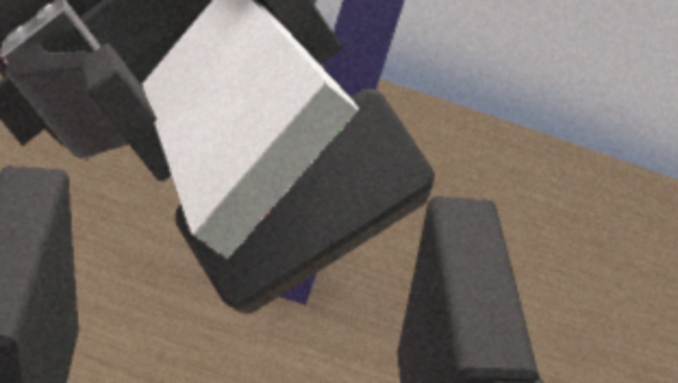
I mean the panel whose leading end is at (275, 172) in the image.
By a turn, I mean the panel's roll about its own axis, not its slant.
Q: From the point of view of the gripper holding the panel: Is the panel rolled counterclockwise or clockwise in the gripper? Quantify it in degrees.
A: clockwise, 15°
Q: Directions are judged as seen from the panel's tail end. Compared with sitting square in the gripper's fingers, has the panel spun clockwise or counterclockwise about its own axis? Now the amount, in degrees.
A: clockwise, 15°
